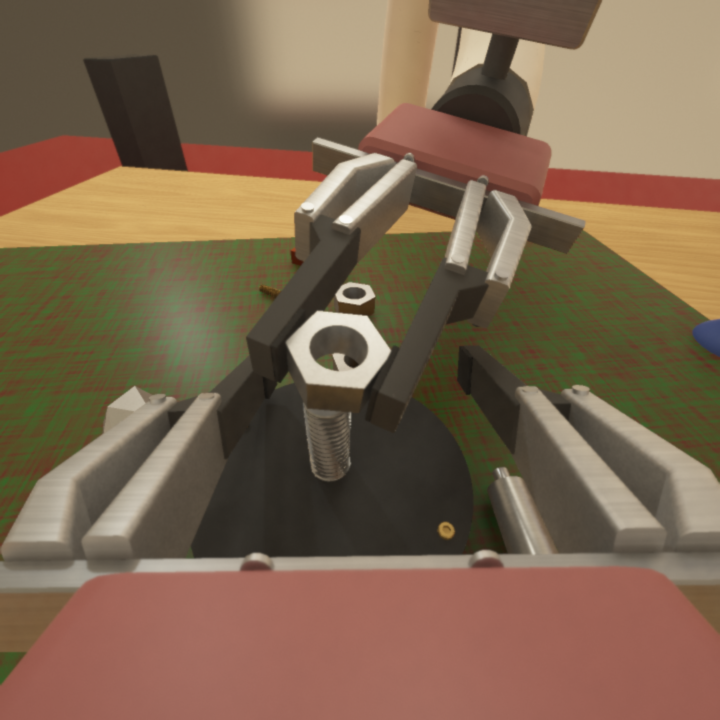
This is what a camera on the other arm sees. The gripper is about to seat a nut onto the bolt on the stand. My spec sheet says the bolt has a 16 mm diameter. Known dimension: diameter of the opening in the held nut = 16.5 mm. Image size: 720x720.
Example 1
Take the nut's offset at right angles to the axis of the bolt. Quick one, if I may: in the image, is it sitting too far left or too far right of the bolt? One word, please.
right

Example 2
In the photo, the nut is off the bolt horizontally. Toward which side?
The right side

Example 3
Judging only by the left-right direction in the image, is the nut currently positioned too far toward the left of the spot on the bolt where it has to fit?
No

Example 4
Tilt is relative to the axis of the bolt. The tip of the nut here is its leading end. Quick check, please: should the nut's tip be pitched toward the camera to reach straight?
Yes

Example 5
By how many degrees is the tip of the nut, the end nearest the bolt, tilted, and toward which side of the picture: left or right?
4° to the left

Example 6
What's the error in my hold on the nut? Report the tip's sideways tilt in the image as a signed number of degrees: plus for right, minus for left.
-4°

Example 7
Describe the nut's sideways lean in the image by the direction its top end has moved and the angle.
Right, 4°

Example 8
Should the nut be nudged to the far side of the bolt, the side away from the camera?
Yes
